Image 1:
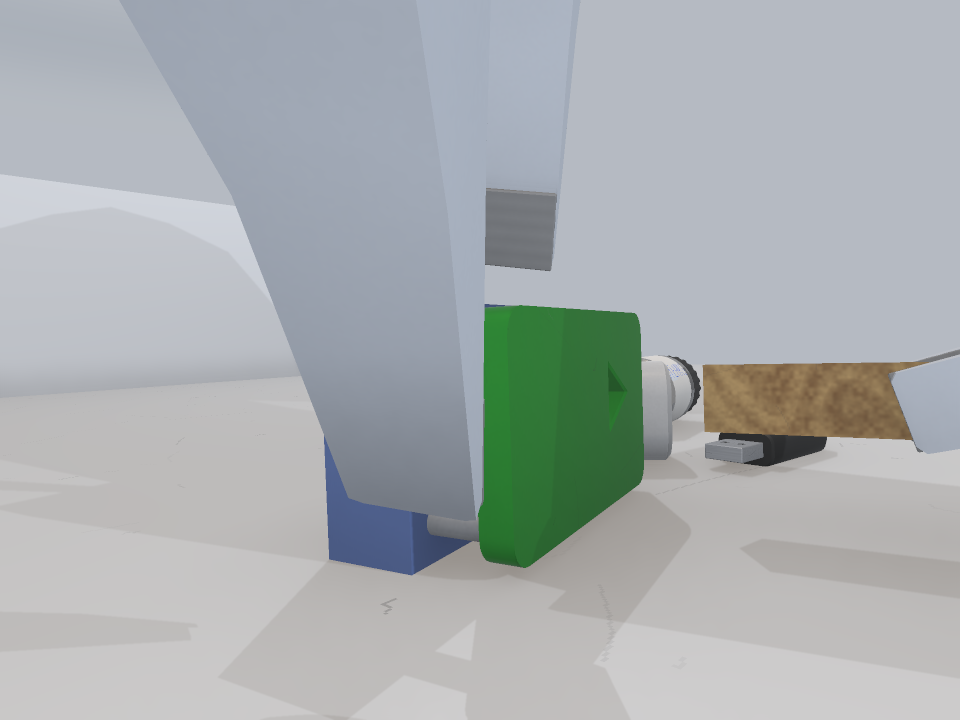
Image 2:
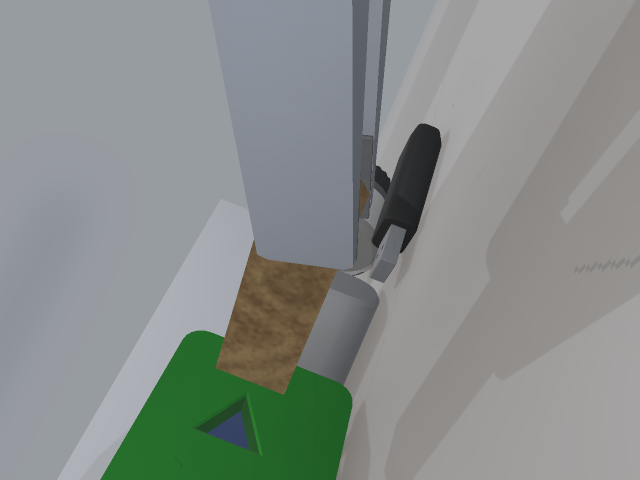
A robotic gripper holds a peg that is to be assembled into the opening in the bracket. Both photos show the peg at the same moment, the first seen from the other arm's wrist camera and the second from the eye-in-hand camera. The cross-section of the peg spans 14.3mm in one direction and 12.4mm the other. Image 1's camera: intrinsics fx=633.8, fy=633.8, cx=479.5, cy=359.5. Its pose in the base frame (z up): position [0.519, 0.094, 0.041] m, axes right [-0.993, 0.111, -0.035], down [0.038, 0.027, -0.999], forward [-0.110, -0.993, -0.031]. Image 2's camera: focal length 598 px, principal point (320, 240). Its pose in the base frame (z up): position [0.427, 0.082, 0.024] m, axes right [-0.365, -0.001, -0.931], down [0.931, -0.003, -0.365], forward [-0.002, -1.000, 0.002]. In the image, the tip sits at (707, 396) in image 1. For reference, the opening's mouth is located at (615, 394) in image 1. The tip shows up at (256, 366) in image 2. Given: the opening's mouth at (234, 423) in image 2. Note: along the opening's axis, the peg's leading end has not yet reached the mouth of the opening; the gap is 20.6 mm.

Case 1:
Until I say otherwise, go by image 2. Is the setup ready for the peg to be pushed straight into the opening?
Yes. It's lined up and straight, so slide it straight in.
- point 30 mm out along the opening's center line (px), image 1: (754, 396)
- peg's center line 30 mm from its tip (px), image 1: (869, 398)
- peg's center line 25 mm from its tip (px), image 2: (288, 276)
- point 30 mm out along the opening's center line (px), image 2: (267, 334)
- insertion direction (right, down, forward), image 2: [-0.29, 0.75, 0.59]
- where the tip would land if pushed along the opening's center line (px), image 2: (234, 424)
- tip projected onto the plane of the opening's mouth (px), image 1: (615, 395)
